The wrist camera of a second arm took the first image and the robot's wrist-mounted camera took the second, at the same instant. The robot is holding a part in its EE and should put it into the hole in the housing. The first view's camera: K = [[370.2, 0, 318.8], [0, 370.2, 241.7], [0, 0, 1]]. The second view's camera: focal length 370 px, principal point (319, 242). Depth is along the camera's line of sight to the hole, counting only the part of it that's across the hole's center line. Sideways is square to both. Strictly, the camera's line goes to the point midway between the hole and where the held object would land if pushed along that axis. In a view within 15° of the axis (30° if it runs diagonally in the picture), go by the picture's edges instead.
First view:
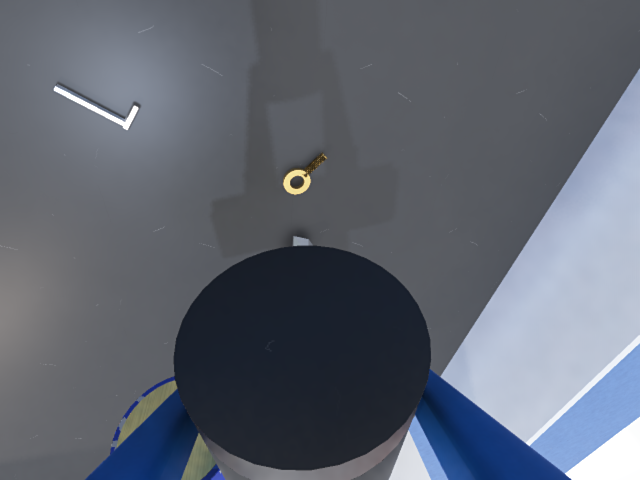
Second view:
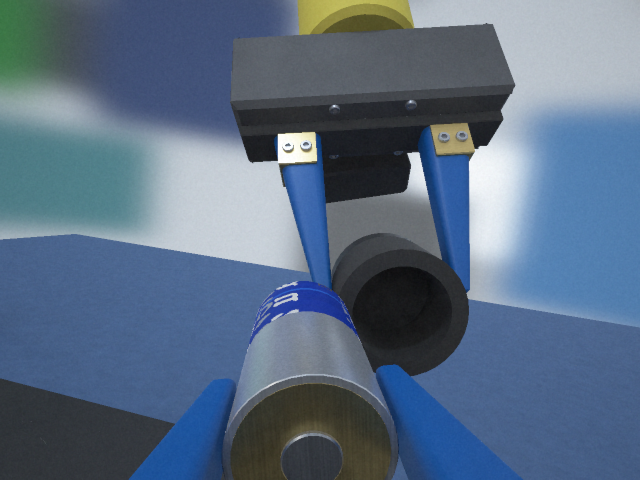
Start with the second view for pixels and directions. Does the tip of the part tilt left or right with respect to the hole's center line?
Left
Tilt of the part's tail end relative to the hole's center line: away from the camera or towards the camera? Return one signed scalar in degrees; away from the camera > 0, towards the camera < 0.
1
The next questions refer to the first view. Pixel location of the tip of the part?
(175, 430)
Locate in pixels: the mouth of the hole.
(308, 417)
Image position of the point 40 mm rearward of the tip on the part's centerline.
(213, 476)
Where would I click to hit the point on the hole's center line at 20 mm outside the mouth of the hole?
(309, 445)
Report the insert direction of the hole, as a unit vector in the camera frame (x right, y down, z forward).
[0.00, -0.74, -0.67]
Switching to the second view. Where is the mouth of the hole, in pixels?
(402, 315)
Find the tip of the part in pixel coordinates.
(302, 326)
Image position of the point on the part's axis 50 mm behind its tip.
(309, 419)
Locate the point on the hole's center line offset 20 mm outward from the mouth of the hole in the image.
(417, 339)
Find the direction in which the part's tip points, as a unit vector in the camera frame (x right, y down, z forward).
[-0.07, -0.17, 0.98]
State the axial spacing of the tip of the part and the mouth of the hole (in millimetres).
3.1 mm
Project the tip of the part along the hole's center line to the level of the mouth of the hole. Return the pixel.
(303, 323)
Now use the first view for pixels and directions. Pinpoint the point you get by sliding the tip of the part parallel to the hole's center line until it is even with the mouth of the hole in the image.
(172, 426)
